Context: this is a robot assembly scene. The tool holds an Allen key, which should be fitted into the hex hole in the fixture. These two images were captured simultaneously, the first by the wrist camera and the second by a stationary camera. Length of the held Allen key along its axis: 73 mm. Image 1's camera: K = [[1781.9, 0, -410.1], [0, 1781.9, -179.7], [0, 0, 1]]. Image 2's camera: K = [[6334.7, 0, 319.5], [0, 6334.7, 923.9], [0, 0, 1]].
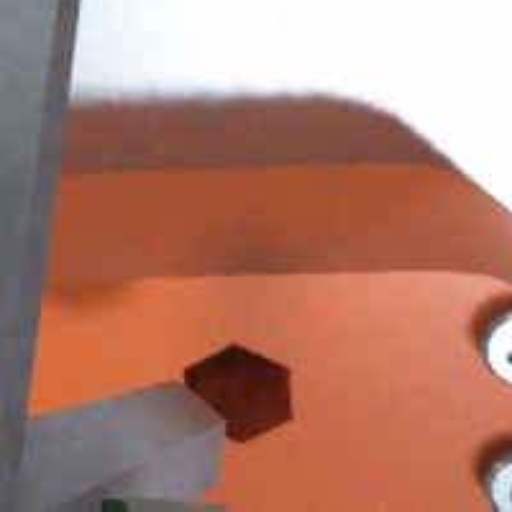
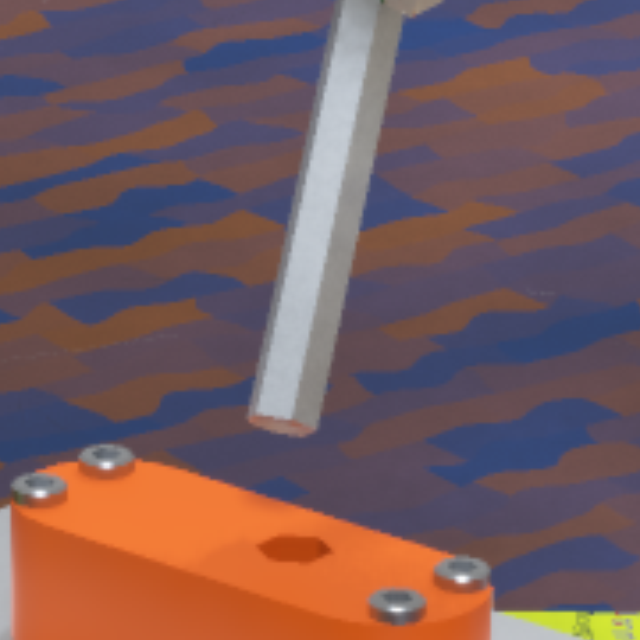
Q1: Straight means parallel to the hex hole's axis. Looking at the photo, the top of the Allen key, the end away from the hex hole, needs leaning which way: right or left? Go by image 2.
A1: left

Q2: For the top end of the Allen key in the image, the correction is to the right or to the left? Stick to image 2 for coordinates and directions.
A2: left

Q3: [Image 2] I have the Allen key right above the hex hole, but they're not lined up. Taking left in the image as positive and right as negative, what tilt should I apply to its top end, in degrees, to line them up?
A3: 11°

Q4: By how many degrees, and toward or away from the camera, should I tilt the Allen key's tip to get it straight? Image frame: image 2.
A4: 31 degrees, away from the camera.

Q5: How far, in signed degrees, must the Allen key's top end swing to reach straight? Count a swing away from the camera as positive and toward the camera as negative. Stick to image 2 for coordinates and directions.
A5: -31°

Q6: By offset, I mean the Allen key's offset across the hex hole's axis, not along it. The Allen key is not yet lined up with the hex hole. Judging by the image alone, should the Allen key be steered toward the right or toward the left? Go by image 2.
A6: Toward the right

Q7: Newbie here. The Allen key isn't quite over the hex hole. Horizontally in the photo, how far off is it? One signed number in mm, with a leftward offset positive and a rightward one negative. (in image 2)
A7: +1.7 mm

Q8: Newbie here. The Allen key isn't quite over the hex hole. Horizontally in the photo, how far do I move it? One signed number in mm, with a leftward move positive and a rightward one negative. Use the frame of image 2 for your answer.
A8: -1.7 mm

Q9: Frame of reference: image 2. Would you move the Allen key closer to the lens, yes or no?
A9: Yes

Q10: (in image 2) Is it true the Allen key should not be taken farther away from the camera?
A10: Yes
